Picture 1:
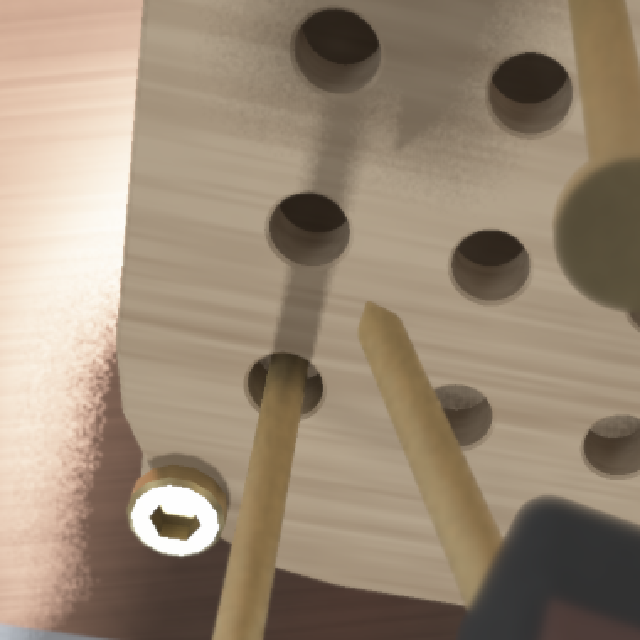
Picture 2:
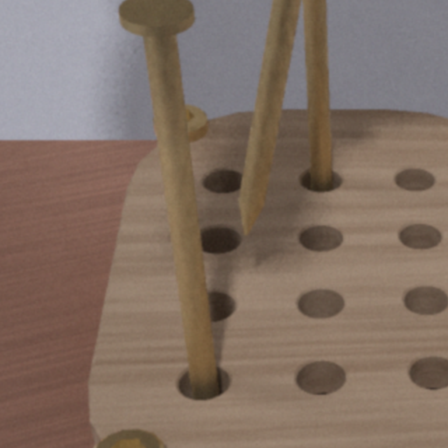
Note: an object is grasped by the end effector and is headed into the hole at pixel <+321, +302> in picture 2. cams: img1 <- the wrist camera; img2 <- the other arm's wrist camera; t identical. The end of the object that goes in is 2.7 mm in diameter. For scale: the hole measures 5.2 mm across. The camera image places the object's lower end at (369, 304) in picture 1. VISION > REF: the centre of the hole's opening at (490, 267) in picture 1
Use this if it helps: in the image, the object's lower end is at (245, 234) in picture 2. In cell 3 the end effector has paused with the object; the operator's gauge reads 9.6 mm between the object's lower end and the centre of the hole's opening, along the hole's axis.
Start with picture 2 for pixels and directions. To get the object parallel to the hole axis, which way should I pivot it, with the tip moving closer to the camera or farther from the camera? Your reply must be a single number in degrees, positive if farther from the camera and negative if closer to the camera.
7
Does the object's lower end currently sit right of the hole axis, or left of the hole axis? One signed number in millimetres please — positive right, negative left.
-8
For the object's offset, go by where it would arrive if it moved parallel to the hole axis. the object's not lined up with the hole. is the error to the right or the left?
to the left
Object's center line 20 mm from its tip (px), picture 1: (435, 458)
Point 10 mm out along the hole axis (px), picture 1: (491, 342)
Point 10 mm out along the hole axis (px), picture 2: (318, 234)
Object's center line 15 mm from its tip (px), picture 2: (267, 112)
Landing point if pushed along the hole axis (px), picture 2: (251, 299)
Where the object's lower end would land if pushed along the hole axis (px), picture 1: (377, 234)
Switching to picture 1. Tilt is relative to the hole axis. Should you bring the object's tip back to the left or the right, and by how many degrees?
The right, 13°
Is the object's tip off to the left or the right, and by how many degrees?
The left, 13°
